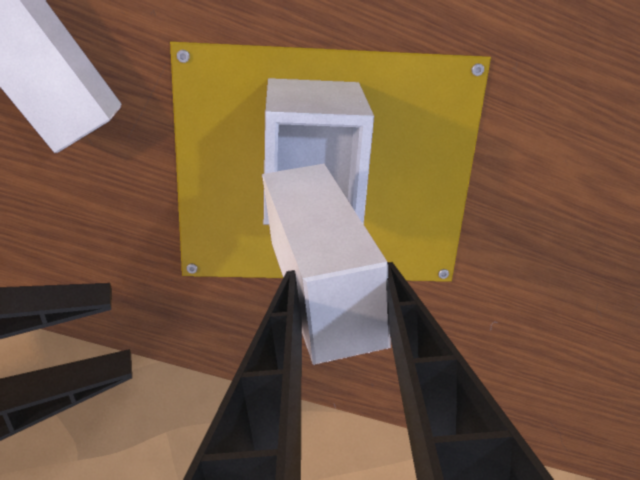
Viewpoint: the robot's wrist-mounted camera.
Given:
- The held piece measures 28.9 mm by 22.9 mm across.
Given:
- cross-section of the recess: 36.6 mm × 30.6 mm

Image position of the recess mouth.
(316, 172)
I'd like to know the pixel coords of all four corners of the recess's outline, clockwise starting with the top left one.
(278, 125), (359, 128), (352, 216), (276, 214)
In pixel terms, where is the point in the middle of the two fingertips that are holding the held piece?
(341, 292)
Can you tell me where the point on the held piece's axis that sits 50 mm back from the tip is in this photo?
(328, 270)
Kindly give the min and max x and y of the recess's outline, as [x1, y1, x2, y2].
[276, 125, 359, 216]
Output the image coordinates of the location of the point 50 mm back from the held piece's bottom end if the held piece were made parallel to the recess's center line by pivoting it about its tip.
(300, 270)
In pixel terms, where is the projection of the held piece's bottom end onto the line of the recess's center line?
(318, 185)
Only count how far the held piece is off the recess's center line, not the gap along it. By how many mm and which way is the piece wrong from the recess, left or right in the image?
9 mm left
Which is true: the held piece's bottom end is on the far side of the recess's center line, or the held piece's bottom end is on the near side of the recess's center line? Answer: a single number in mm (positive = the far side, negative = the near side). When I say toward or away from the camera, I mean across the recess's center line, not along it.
6
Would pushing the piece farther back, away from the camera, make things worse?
Yes
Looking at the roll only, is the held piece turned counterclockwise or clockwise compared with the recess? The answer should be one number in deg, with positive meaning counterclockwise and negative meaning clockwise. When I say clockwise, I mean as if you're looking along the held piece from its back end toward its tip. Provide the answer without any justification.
8
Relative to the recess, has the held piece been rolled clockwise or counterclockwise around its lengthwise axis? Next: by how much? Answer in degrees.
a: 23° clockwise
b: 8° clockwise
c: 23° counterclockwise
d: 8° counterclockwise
d
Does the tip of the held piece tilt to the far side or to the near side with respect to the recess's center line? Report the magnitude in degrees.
Near side, 1°
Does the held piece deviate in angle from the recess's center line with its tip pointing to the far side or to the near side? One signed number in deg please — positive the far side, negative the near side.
-1
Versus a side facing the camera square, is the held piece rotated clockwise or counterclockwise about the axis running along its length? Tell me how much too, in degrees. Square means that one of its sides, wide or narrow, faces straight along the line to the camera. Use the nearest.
Clockwise, 17°
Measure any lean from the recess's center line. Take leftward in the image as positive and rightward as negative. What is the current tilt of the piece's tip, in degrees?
10°
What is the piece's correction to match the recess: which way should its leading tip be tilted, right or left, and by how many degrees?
Right, 10 degrees
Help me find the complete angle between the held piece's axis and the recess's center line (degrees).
10°
